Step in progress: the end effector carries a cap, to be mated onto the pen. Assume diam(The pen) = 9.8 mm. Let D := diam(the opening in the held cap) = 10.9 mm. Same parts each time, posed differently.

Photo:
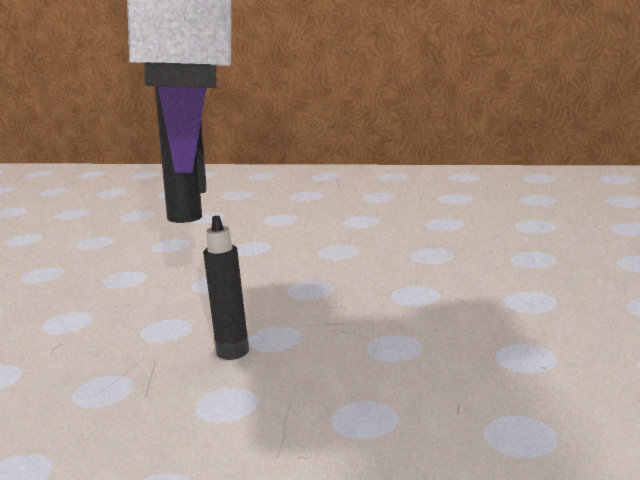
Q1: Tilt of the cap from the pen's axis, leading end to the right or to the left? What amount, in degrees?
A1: Left, 3°

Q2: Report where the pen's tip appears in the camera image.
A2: (216, 216)

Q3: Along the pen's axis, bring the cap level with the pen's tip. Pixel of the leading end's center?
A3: (184, 219)

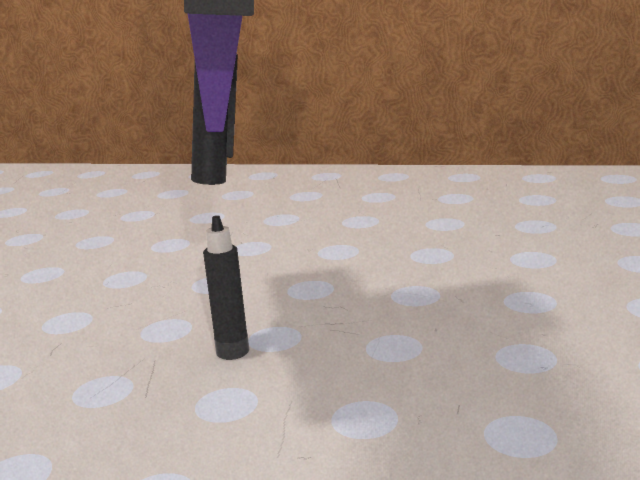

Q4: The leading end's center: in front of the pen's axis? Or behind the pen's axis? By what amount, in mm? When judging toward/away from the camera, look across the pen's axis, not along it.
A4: Behind, 6.7 mm

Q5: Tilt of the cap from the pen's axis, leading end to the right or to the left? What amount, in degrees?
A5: Left, 9°

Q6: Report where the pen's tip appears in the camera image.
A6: (216, 216)

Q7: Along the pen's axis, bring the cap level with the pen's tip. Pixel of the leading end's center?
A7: (212, 212)

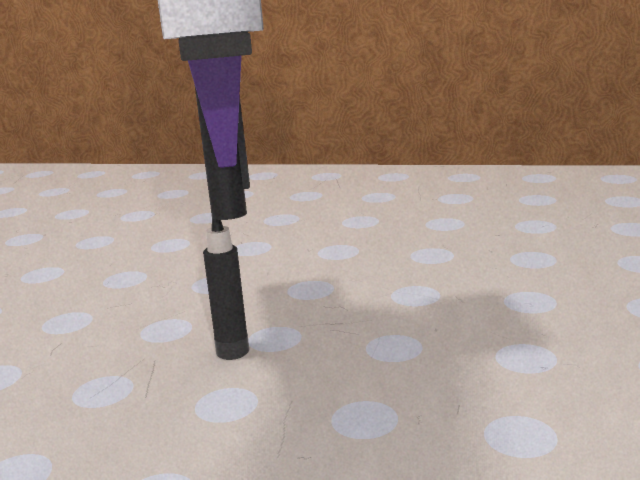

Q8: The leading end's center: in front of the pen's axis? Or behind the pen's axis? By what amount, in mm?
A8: In front, 4.1 mm

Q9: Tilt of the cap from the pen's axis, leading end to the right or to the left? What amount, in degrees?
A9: 0°

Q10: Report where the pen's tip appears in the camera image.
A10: (216, 216)

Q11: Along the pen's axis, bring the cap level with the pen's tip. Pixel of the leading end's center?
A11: (229, 218)

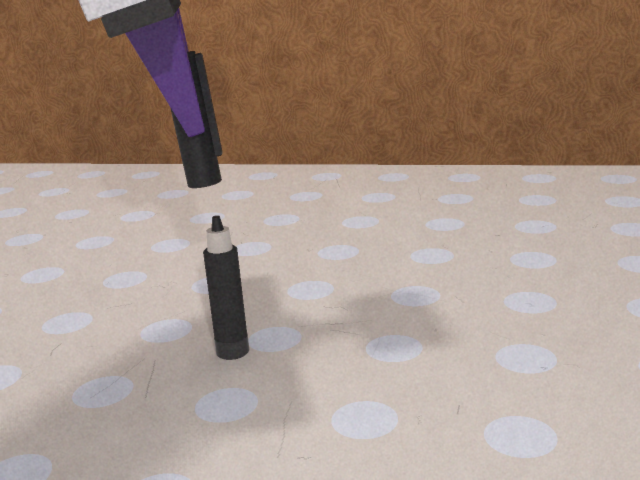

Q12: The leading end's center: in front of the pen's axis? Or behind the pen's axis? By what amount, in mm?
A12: Behind, 8.0 mm

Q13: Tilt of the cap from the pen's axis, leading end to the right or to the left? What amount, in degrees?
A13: Right, 5°

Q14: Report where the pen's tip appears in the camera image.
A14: (216, 216)

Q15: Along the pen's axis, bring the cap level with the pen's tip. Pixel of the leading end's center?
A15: (208, 211)

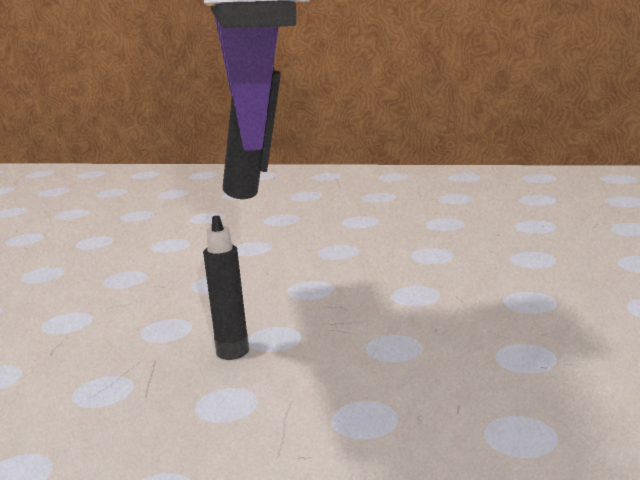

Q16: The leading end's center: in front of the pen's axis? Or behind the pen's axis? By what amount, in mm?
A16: In front, 3.6 mm

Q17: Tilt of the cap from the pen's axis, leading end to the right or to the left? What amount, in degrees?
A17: Left, 11°

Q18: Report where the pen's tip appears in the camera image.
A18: (216, 216)

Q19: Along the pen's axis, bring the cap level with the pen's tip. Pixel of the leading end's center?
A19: (243, 216)

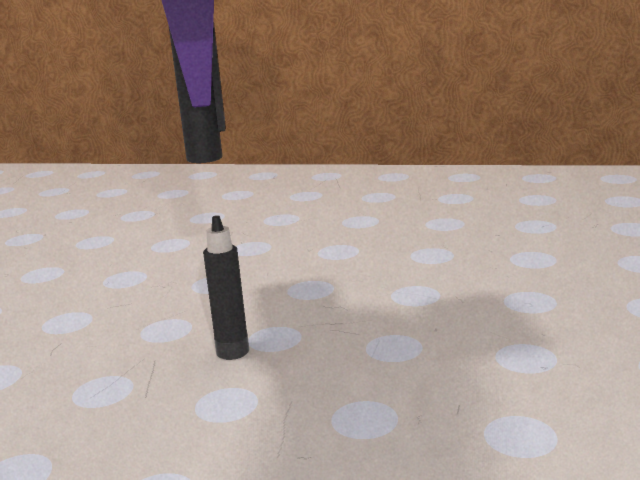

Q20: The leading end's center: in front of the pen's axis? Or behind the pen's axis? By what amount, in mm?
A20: In front, 1.5 mm

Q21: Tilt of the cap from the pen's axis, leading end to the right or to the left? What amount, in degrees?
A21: 0°

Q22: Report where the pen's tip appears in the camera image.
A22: (216, 216)

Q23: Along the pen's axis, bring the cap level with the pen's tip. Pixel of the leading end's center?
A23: (212, 218)

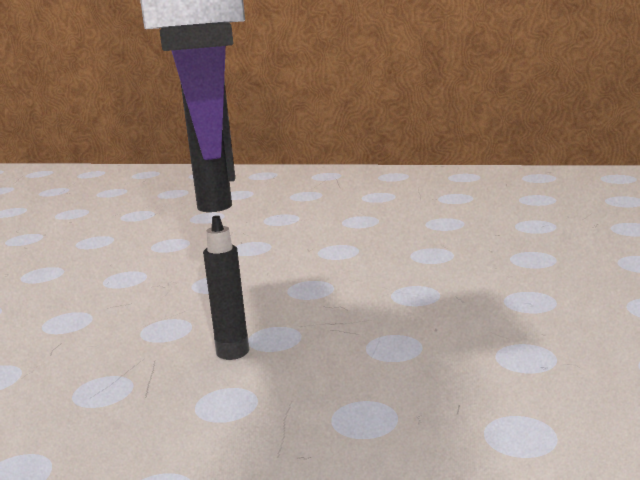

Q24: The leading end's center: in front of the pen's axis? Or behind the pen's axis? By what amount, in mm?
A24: 0.0 mm

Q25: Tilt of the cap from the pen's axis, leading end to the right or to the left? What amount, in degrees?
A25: 0°

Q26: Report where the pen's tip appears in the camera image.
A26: (216, 216)

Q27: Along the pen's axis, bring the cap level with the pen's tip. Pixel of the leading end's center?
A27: (216, 216)

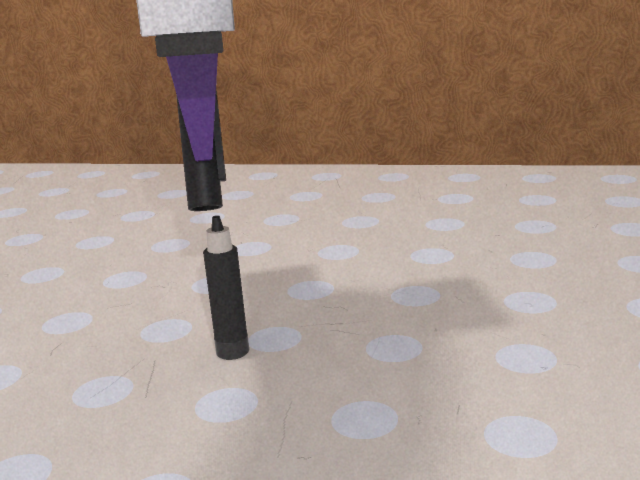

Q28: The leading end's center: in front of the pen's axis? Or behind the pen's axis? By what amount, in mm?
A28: Behind, 3.0 mm

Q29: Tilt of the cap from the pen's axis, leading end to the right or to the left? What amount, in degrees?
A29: Left, 1°

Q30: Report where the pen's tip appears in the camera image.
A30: (216, 216)

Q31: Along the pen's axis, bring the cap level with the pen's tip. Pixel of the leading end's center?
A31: (206, 215)
